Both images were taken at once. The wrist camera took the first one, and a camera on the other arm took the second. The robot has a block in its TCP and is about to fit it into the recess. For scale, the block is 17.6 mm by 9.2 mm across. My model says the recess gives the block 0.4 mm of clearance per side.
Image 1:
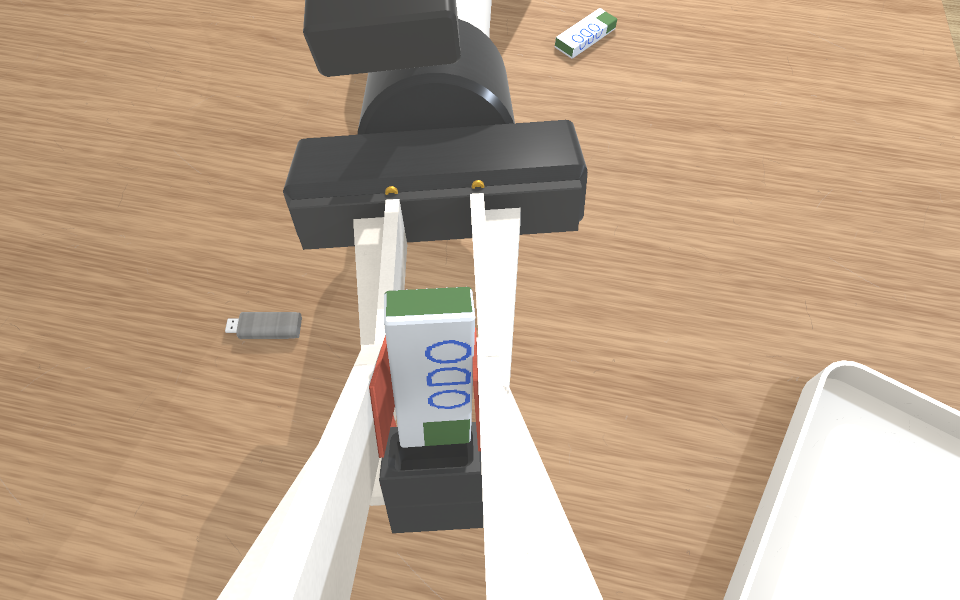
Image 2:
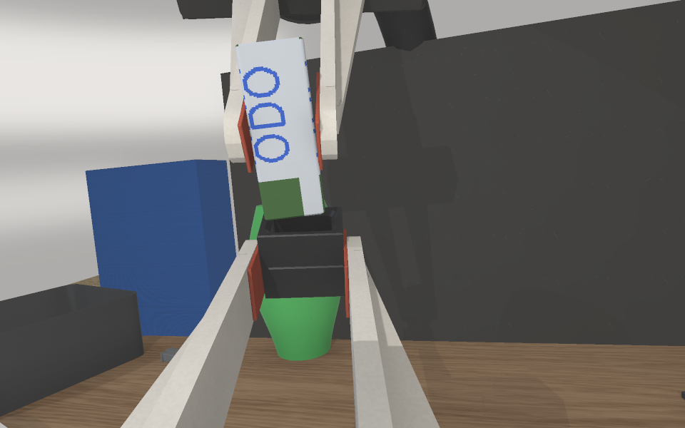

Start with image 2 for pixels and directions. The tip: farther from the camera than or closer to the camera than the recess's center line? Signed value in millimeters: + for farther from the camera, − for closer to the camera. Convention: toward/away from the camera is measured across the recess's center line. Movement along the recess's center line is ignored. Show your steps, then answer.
Image 2: tip at (295, 212), recess at (301, 220)
Image 1: tip at (434, 429), recess at (431, 448)
Let g be the gap along the axis, d the offset away from image 2's camera, and s the offset to the right in image 2
s ≈ -1.6 mm
In image 2 it looks 2.4 mm out along the axis: 0.87 g + 0.5 d = 2.4
In image 1 it looks 4.4 mm out along the axis: 0.64 g - 0.76 d + 0.03 s = 4.4
Solving: g = 4.1 mm, d = -2.4 mm
Final answer: -2.4
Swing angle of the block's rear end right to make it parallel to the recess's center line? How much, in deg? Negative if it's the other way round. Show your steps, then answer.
Tip at (295, 212)
30 mm back along its center line: (280, 110)
If it were straight, that would be at (286, 113)
The difference has a component of 6.2 px left
At about 3.72 px/mm, that's 6.2 / 3.72 = 1.7 mm
Its rear end leans asin(1.7 / 30) = 3° that way, so its tip points right
Final answer: 3
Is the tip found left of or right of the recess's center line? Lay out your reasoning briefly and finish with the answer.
Tip at (295, 212), recess at (301, 220)
Gap along the axis ≈ 4.1 mm
Pushed straight in, it lands at (296, 224)
Its miss has a component of 5.2 px left
Scale that way ≈ 3.3 px/mm
Offset = 5.2 / 3.3 = 1.6 mm
Final answer: Left
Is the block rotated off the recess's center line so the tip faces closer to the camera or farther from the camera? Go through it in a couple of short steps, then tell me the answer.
If it were straight, the block would be seen about 61° from end-on
It's seen about 73° from end-on
Its rear end leans 73 - 61 = 12° farther from the camera, so its tip points closer to the camera
Final answer: Closer
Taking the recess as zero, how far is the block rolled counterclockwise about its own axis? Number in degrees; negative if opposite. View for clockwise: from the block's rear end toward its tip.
3
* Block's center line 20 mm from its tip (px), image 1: (432, 384)
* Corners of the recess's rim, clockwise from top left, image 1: (396, 435), (466, 431), (467, 462), (393, 467)
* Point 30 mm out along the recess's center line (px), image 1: (417, 361)
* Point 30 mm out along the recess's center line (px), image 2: (293, 125)
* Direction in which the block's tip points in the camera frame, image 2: [0.11, 0.94, 0.31]
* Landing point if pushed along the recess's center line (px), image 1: (436, 440)
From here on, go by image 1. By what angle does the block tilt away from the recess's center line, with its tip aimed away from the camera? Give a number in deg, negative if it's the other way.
11
